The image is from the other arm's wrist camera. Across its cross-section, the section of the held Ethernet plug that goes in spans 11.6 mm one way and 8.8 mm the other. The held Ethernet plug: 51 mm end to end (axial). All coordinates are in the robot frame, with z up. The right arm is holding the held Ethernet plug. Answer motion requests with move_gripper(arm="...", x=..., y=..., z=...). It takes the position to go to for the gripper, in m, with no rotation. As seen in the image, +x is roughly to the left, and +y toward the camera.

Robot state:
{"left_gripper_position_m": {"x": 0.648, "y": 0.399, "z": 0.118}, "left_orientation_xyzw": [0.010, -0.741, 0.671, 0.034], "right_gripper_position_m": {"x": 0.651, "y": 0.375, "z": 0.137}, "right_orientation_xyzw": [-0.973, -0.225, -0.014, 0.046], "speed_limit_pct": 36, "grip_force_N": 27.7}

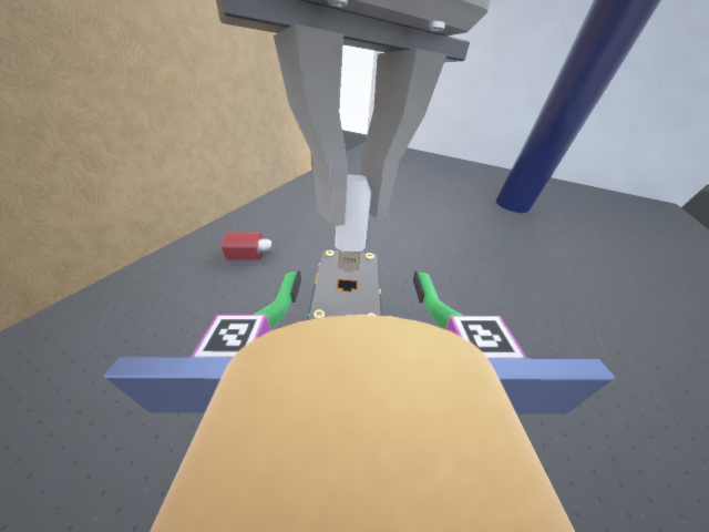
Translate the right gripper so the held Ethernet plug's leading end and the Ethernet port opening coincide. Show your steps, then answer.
Now at {"x": 0.651, "y": 0.375, "z": 0.137}
Move by {"x": 0.000, "y": -0.002, "z": -0.018}
x: 0.651 + 0.000 = 0.651
y: 0.375 - 0.002 = 0.373
z: 0.137 - 0.018 = 0.119
=> move_gripper(arm="right", x=0.651, y=0.373, z=0.119)
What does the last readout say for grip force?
27.7 N
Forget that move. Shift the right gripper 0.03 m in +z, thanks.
move_gripper(arm="right", x=0.651, y=0.375, z=0.167)
